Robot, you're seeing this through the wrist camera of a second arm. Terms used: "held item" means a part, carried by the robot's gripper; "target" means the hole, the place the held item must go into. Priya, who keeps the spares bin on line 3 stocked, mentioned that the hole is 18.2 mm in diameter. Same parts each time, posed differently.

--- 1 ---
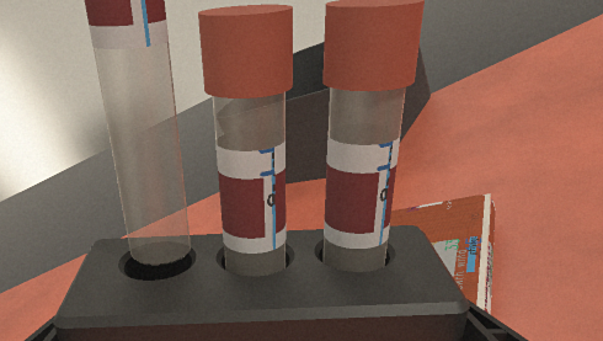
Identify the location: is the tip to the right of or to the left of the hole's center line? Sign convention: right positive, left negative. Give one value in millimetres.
1.3
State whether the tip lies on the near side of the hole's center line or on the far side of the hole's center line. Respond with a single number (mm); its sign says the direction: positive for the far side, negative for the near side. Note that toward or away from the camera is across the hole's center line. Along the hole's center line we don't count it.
2.0
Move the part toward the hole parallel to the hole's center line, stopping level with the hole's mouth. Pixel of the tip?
(161, 255)

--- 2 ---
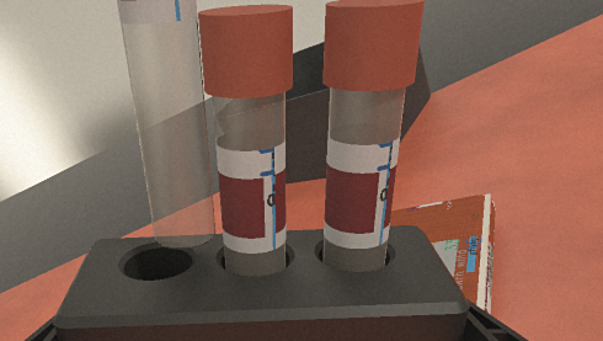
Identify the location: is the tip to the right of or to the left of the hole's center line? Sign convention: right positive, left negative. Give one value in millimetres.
8.2
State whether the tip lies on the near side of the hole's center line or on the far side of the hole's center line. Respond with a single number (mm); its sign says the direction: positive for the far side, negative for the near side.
1.1
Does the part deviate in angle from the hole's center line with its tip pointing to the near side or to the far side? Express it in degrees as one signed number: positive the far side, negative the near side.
0
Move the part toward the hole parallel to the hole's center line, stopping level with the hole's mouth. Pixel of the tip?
(187, 253)

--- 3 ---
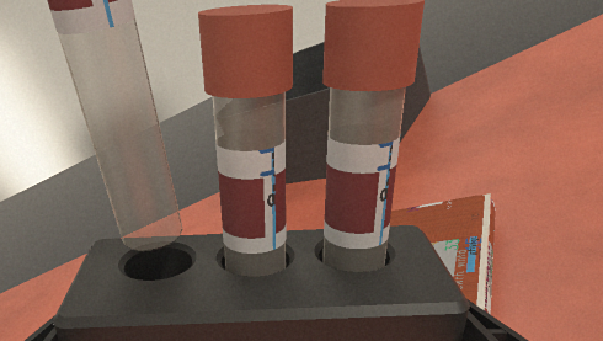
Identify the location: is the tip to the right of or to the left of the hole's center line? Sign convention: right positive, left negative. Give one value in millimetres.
-0.1
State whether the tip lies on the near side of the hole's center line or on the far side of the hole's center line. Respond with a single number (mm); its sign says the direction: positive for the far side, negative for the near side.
2.9
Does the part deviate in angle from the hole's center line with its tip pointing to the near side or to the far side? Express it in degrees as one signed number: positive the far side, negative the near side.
3
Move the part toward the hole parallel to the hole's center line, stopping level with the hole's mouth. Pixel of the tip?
(156, 254)

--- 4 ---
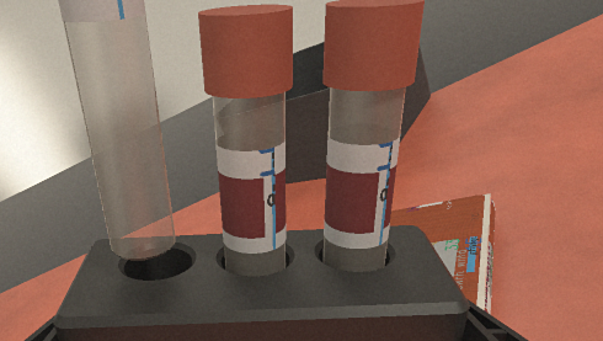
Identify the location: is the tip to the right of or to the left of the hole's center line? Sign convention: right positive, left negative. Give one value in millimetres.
-2.8
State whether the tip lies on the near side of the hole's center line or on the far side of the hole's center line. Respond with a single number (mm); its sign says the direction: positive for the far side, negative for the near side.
-4.3
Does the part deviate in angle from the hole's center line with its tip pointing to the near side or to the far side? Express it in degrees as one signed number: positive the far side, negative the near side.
0
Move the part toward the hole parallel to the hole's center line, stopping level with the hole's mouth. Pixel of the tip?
(148, 269)

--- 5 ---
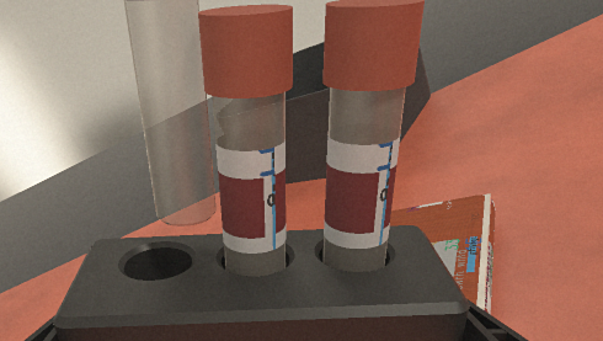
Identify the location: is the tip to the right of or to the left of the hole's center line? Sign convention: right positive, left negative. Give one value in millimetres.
9.3
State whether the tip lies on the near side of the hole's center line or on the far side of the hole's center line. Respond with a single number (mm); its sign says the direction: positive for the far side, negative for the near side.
7.1
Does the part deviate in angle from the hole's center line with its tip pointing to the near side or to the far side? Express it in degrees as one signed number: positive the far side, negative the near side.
0
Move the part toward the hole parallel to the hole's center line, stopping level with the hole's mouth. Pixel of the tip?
(190, 243)

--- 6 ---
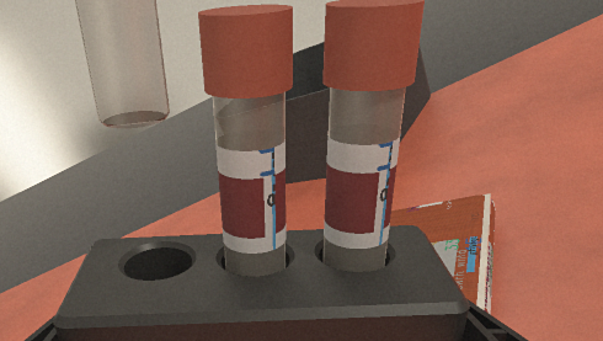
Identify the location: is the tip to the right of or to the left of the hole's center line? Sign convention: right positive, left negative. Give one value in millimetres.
0.0
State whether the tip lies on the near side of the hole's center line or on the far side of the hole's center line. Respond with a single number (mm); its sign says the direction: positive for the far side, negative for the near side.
0.0
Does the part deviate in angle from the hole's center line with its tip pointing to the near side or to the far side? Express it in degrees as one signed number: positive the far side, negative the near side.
0
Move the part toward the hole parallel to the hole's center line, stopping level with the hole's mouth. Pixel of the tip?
(157, 259)

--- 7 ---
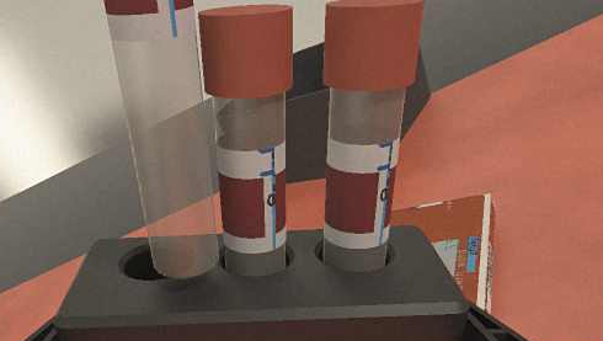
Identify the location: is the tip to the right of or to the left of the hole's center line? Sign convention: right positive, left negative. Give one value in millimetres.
7.2
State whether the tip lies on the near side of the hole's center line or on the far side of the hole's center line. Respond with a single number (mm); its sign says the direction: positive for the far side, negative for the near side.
-11.1
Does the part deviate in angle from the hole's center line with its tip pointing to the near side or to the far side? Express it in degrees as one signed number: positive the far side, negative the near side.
1
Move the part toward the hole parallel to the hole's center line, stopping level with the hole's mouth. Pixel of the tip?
(188, 277)

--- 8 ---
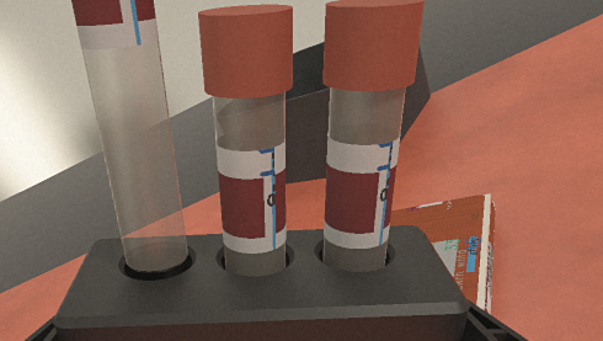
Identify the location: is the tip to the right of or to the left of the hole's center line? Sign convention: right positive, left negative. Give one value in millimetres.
0.0
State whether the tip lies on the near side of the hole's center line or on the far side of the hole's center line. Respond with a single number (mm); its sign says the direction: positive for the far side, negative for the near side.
-2.5
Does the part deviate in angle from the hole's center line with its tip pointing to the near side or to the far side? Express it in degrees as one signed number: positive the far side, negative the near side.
-2
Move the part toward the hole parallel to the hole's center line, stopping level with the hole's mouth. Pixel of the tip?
(158, 264)
